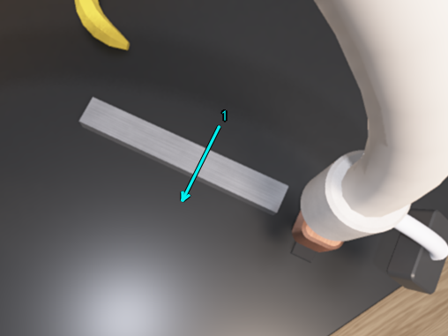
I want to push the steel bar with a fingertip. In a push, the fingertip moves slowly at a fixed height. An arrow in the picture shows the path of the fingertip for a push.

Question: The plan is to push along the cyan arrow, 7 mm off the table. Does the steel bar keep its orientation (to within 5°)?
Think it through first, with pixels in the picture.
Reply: The push goes from (219, 126) to (182, 200).
In the picture, it goes mostly down.
The center of mass is at (181, 155).
The push's line passes right of the center of mass.
Pushing down, right of the center of mass, turns it clockwise.
Answer: No
